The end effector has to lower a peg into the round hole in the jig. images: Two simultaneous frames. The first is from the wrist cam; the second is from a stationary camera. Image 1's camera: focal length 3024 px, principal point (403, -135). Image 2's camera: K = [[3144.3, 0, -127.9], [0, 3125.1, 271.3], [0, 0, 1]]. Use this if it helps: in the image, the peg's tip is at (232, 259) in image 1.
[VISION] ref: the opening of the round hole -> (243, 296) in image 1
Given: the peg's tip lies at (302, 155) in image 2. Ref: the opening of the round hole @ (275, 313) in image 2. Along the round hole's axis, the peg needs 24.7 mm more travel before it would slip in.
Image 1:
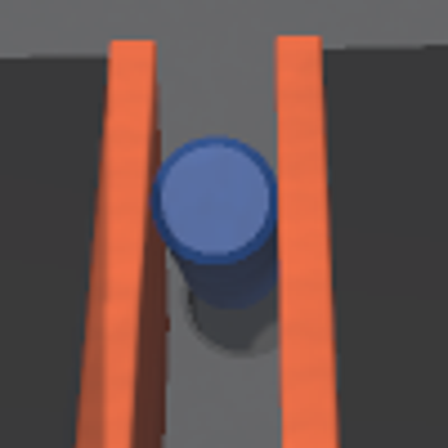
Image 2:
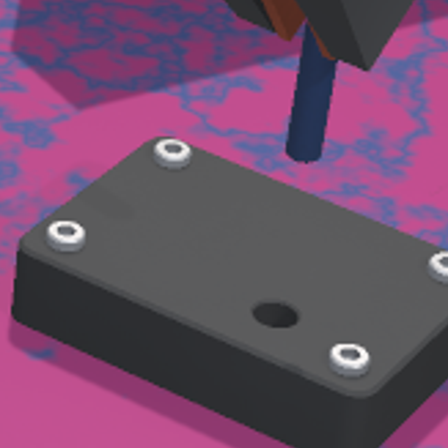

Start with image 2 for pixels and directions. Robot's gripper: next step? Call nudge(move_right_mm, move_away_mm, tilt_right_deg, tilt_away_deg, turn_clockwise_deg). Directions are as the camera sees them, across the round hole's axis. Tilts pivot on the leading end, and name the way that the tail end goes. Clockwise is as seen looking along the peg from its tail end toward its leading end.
nudge(-0.1, -0.3, 0, 0, 0)

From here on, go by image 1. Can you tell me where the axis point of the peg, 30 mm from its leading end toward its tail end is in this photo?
(216, 204)

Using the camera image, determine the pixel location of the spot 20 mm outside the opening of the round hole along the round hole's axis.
(235, 273)

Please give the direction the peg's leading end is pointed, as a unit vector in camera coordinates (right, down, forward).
[-0.04, 0.20, 0.98]

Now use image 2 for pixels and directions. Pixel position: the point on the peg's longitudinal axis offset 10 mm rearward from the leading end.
(314, 88)

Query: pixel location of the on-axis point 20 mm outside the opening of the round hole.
(296, 186)

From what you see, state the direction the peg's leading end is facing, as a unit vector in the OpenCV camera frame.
[-0.06, 0.82, 0.57]

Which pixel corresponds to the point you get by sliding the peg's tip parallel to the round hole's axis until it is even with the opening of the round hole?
(277, 312)

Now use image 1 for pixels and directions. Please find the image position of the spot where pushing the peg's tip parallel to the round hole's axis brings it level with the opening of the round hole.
(242, 290)
